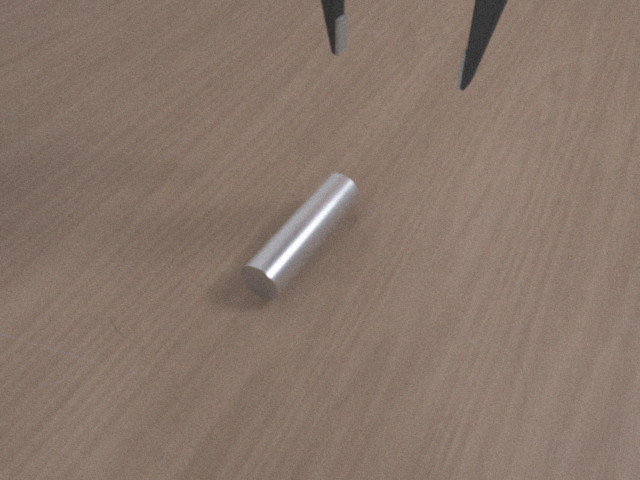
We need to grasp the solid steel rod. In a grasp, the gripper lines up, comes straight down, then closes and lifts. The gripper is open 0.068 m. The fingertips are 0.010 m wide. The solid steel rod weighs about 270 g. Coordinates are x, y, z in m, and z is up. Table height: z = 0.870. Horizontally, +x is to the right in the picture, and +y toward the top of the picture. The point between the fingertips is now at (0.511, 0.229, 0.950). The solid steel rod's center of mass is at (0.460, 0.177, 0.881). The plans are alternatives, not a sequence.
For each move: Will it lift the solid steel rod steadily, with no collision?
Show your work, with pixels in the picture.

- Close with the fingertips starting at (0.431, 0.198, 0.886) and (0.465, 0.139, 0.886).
Open fingertips: (253, 200) and (312, 278)
Their height above the table: 0.016 m
Way in: clear.
The fingers overlap it by 0.006 m from their tips.
They meet a corner or a slope.
That's too steep for friction to hold.
Answer: No

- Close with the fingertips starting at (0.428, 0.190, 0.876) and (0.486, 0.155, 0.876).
Open fingertips: (248, 224) and (353, 268)
Their height above the table: 0.006 m
Way in: clear.
The fingers overlap it by 0.017 m from their tips.
Width at the pads: 0.022 m
Once gripped, the pads press on it head-on.
Weight: about 270 g
Center of mass: (303, 232), 0.005 m horizontally from the middle of where it's gripped
The pads can hold that.
Answer: Yes
